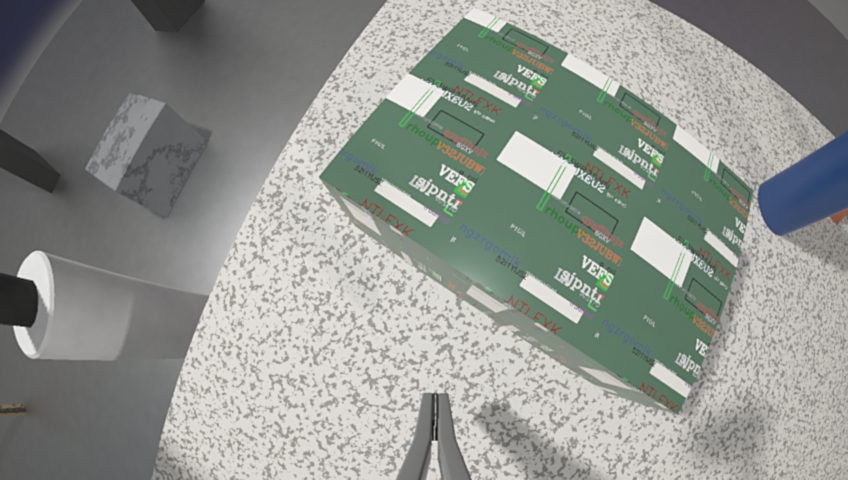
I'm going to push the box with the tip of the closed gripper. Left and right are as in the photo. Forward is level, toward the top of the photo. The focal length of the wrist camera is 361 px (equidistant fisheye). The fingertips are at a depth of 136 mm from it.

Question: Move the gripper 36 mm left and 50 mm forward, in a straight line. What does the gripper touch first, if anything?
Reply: Nothing

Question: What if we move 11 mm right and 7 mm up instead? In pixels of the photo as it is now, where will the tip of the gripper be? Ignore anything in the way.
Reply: (463, 407)
